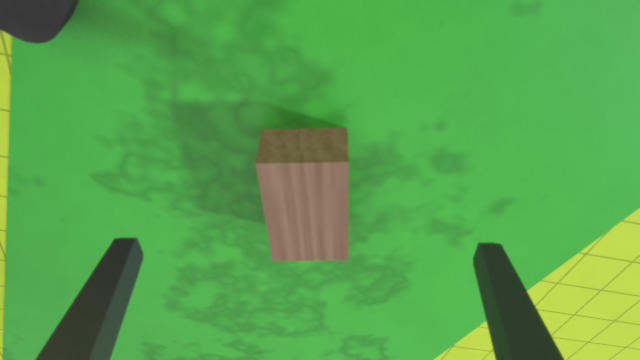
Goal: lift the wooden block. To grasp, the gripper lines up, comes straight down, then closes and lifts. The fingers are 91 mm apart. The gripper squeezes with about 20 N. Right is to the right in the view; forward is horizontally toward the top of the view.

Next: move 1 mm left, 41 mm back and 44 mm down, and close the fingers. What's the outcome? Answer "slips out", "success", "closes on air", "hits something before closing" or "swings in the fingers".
success
